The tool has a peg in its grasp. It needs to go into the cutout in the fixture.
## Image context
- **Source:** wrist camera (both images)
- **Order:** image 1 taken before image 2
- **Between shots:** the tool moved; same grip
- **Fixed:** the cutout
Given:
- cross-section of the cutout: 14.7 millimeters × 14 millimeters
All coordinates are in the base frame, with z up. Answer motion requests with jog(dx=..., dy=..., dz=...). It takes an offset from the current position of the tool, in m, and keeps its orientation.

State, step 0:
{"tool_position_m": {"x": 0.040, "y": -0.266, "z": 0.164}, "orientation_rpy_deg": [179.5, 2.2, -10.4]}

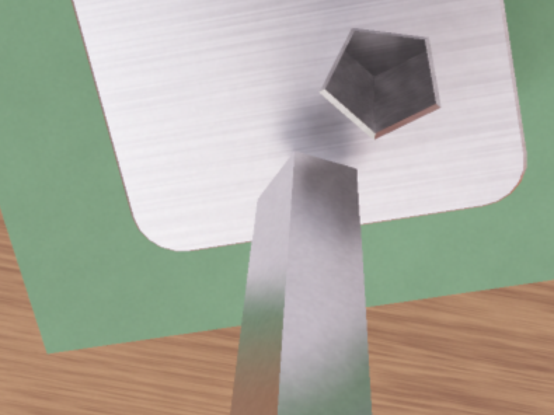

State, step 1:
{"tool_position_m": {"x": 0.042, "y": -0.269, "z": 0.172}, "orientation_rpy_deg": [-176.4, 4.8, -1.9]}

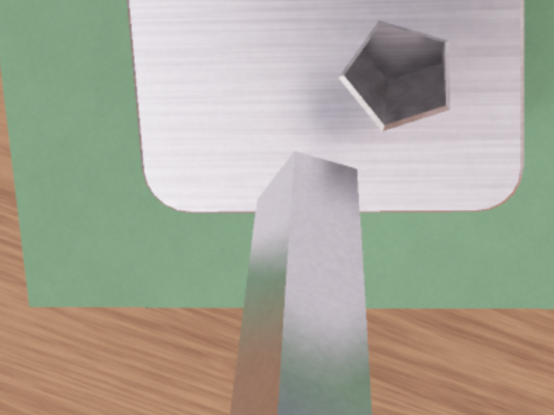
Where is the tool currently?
{"x": 0.042, "y": -0.269, "z": 0.172}
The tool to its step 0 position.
jog(dx=-0.002, dy=0.003, dz=-0.008)
